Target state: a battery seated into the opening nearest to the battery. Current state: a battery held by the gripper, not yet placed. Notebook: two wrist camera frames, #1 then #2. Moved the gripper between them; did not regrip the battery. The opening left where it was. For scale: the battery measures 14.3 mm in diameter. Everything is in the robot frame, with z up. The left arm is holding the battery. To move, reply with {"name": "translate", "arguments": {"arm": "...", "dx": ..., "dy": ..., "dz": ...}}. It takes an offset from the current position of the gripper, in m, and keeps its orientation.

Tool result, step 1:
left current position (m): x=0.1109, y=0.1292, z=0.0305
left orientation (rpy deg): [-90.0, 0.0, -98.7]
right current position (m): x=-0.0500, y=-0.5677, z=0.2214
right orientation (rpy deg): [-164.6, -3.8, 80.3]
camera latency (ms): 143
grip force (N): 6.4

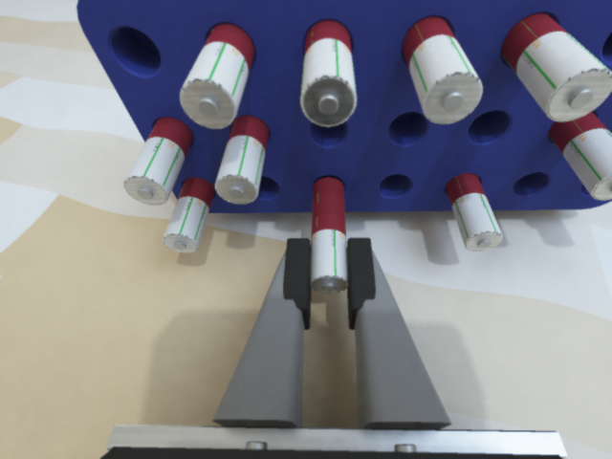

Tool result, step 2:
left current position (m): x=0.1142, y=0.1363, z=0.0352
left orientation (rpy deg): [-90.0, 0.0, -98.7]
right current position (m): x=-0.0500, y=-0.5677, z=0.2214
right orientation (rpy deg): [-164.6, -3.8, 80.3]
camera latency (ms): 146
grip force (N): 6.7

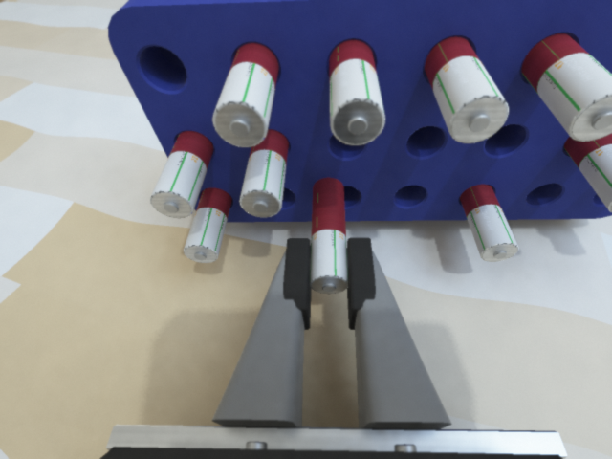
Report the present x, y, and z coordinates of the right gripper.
x=-0.0500, y=-0.5677, z=0.2214
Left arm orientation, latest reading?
[-90.0, 0.0, -98.7]
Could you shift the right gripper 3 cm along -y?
{"name": "translate", "arguments": {"arm": "right", "dx": 0.0000, "dy": -0.0300, "dz": 0.0000}}
